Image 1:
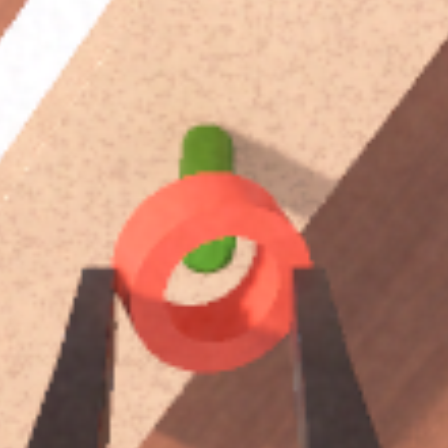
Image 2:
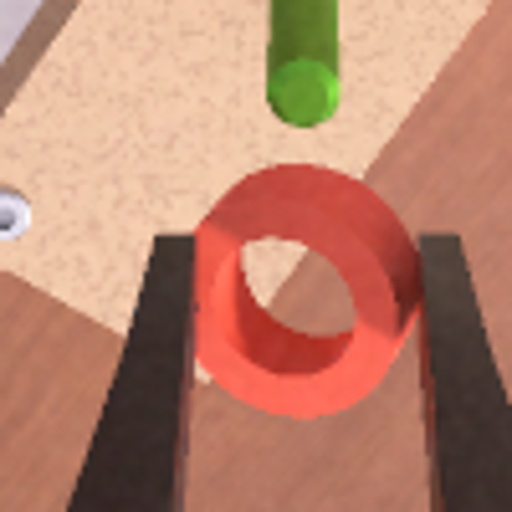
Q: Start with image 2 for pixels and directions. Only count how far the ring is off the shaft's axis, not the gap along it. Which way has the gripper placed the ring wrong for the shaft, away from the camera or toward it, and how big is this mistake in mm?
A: Away from the camera, 7.8 mm.
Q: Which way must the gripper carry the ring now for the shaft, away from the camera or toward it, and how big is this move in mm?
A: Toward the camera, 7.8 mm.
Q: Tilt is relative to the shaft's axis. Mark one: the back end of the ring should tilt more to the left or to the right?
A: right
